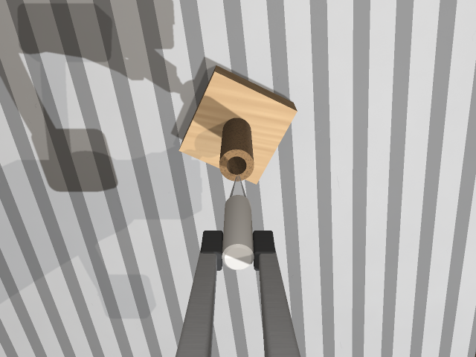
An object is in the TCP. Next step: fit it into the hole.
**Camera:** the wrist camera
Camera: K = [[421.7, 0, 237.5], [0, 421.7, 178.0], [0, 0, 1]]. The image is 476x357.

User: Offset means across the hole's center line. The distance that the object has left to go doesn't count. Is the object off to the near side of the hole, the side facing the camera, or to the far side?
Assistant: far
